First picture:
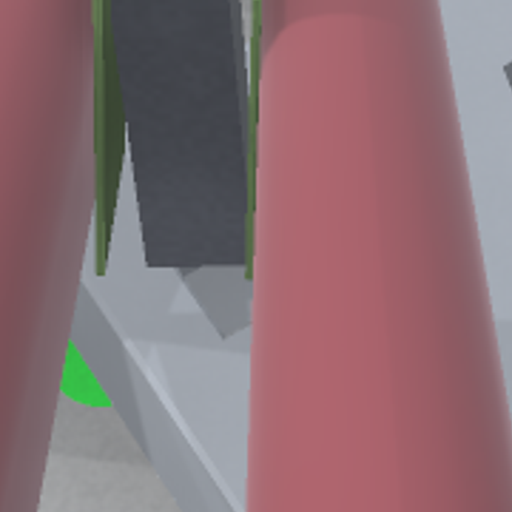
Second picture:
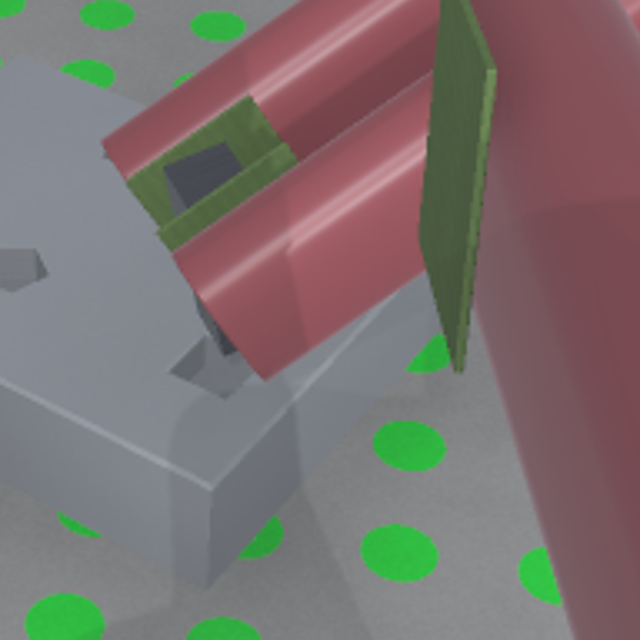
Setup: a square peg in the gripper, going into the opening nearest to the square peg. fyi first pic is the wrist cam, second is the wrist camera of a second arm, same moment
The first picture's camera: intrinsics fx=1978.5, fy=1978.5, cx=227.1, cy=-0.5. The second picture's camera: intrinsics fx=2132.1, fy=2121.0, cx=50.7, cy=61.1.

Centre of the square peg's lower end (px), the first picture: (203,227)
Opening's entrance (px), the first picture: (241,265)
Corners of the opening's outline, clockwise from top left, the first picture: (167,251), (257,201), (316,280), (225,333)
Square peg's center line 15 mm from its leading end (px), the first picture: (187,94)
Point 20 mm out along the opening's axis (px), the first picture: (243,144)
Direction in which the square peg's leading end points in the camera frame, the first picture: [0.07, 0.76, 0.64]
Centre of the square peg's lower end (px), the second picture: (240,322)
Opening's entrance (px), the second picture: (215,364)
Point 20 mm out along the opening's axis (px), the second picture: (221,251)
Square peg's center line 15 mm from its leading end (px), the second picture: (223,249)
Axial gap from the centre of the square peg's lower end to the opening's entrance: 10 mm
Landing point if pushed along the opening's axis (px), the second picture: (237,376)
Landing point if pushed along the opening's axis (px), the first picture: (204,283)

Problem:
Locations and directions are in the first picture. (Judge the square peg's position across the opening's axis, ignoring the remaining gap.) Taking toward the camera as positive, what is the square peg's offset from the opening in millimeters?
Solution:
2 mm

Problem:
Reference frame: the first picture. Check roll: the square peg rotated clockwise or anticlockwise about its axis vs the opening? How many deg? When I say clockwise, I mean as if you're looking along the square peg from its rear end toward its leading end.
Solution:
34° clockwise

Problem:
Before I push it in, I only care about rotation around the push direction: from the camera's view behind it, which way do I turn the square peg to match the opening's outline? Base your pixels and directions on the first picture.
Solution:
Counterclockwise

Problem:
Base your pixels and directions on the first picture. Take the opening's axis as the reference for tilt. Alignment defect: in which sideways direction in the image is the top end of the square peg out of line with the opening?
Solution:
Left

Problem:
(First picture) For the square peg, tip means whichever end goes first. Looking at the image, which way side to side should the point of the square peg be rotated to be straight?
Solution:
Left

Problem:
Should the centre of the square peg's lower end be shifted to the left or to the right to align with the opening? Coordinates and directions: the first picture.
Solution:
Right

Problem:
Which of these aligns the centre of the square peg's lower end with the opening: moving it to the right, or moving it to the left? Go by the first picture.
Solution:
Right

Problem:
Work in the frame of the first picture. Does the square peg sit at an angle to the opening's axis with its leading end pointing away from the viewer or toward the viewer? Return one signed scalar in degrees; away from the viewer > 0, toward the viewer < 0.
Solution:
-14

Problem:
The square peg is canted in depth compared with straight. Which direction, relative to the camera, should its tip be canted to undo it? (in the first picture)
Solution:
Away from the camera

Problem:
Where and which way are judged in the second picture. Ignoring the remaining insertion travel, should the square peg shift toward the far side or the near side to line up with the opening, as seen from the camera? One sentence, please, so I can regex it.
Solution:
It should shift toward the far side.

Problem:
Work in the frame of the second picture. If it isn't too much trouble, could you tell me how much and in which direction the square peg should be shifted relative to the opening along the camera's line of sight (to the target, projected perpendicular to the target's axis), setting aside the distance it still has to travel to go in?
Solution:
2 mm away from the camera
